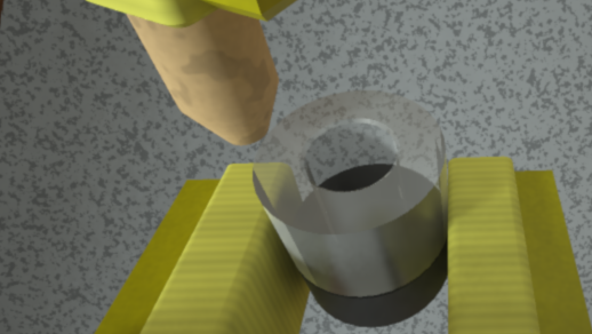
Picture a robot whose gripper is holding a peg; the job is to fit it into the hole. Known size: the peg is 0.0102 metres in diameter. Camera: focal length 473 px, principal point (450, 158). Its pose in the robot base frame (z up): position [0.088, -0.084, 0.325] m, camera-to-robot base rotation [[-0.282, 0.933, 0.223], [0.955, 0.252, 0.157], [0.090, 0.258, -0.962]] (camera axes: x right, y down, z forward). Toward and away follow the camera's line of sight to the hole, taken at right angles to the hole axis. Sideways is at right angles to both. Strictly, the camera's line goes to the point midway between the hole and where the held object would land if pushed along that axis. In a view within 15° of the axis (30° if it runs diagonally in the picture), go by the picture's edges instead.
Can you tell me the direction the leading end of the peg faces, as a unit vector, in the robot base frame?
[0.80, 0.30, -0.52]
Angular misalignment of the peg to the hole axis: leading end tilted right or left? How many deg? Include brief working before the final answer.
Leading end at (247, 130)
10 mm back along its center line: (215, 56)
If it were straight, that would be at (211, 59)
The difference has a component of 3.8 px right
At about 10.88 px/mm, that's 3.8 / 10.88 = 0.3 mm
Its rear end leans asin(0.3 / 10) = 2° that way, so its leading end points left
So: 2° left
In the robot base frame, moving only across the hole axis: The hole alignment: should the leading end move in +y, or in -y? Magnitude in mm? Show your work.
Move right ≈ 9.6 mm, along [-0.52, 0.81, -0.27]
Move away from the camera ≈ -7.1 mm, along [-0.36, -0.50, -0.79]
y: 9.6 × 0.81 + -7.1 × -0.5 = 11.3 mm
So: 11.3 mm +y
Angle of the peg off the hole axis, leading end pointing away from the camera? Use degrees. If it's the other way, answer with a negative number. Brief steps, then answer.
Leading end at (247, 130)
10 mm back along its center line: (215, 56)
If it were straight, that would be at (211, 59)
The difference has a component of 1.6 px away from the camera
At about 5.63 px/mm, that's 1.6 / 5.63 = 0.3 mm
Its rear end leans asin(0.3 / 10) = 2° that way, so its leading end points towards the camera
So: -2
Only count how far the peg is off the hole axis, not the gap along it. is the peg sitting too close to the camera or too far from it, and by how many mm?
too far from the camera, 7.1 mm
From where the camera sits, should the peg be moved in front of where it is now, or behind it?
in front
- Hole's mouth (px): (350, 152)
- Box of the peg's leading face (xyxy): [225, 117, 268, 145]
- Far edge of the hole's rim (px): (336, 124)
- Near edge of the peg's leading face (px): (251, 143)
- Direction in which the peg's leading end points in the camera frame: [0.01, 0.69, 0.72]
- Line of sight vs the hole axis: 44°
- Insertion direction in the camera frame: [0.03, 0.66, 0.75]
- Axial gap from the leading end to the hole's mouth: 1.8 mm
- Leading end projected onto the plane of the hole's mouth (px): (252, 141)
